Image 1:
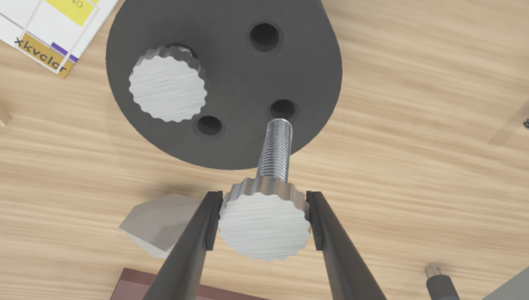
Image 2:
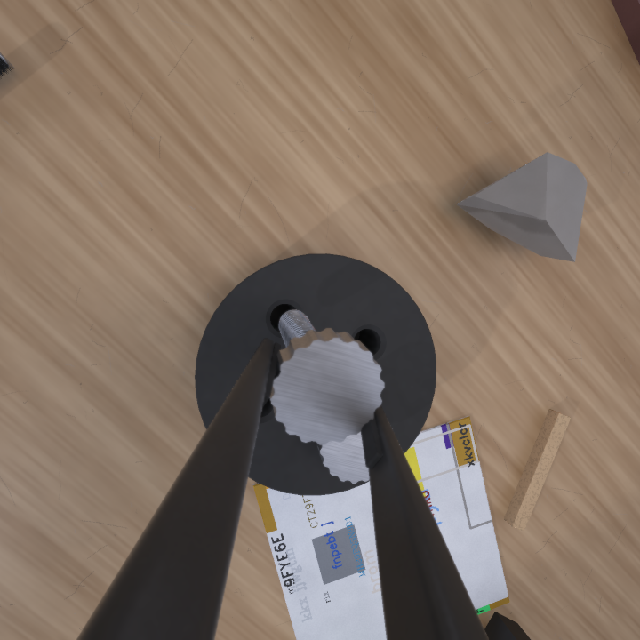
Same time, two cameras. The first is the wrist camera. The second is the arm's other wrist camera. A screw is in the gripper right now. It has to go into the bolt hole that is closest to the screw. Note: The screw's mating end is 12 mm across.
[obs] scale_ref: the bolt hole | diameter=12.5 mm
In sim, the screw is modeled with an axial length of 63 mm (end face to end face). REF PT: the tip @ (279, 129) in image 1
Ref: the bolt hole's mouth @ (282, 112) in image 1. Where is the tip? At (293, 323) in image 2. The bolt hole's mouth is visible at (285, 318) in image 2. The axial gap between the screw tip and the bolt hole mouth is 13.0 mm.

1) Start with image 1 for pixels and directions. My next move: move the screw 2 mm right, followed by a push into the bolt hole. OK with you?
No. Tilt the screw's rear end 7° right and 9° to the far side, pivoting on its tip. Then make that move, and push it straight in.
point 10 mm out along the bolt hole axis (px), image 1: (284, 125)
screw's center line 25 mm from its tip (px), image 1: (274, 159)
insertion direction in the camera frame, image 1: [-0.02, -0.66, 0.75]
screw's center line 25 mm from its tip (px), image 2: (303, 344)
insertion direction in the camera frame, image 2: [-0.17, -0.07, 0.98]
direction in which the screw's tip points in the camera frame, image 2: [-0.20, -0.26, 0.94]
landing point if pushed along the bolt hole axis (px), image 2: (290, 321)
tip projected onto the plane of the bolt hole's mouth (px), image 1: (278, 112)

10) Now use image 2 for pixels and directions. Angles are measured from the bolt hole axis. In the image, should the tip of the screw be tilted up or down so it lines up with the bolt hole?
down

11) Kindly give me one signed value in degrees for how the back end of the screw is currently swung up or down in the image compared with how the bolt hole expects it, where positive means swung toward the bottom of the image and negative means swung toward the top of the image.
+11°
